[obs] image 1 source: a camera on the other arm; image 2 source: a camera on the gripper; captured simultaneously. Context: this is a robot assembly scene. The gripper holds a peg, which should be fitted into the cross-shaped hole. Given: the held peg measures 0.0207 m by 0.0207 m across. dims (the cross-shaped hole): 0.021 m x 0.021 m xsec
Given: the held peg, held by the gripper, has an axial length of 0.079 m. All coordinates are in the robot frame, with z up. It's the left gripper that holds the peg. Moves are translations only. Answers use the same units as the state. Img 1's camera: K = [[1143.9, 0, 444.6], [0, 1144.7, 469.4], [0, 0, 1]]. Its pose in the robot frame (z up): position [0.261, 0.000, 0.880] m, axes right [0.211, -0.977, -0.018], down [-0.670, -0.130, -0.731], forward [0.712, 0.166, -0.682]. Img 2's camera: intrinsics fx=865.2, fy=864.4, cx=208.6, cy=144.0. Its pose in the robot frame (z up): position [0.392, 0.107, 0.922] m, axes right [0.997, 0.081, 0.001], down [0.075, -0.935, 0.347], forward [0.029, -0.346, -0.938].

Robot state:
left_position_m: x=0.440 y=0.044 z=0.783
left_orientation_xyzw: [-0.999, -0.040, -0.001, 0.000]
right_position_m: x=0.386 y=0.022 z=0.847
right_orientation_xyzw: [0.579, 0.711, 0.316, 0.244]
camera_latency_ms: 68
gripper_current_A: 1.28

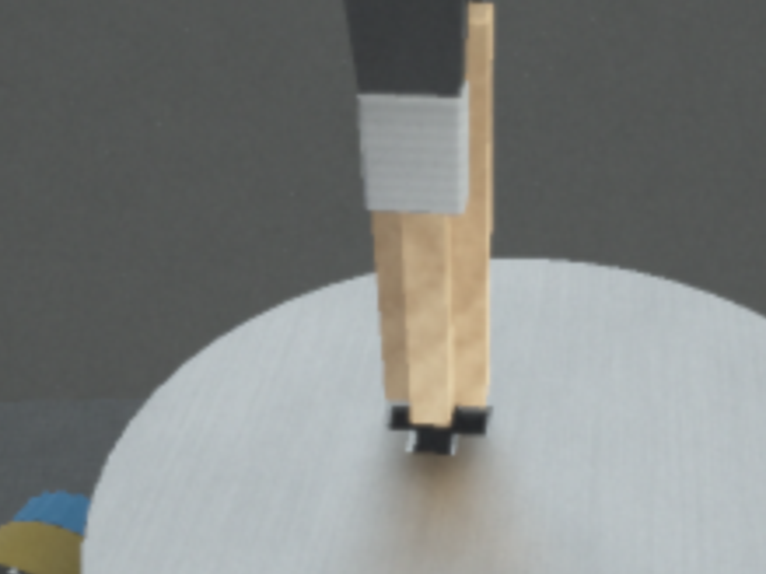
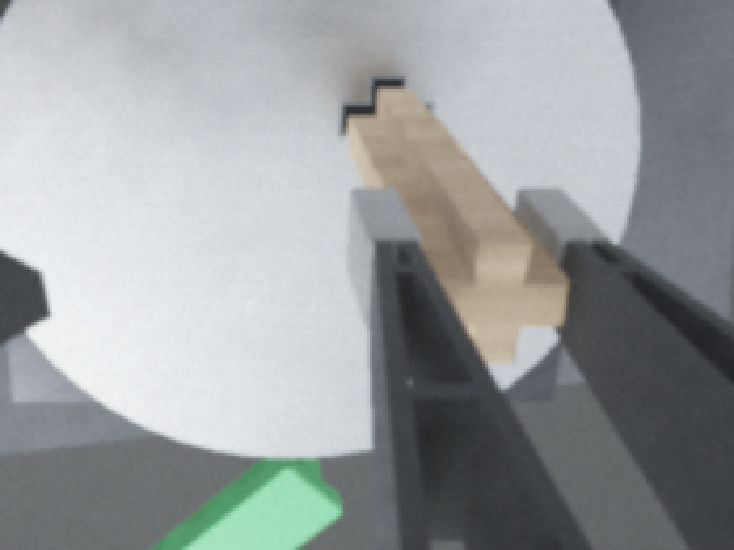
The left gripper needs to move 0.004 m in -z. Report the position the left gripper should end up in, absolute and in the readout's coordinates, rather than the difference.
x=0.440 y=0.044 z=0.779
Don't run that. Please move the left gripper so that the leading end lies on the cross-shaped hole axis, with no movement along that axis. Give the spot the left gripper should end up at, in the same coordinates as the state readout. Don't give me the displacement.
x=0.440 y=0.044 z=0.783
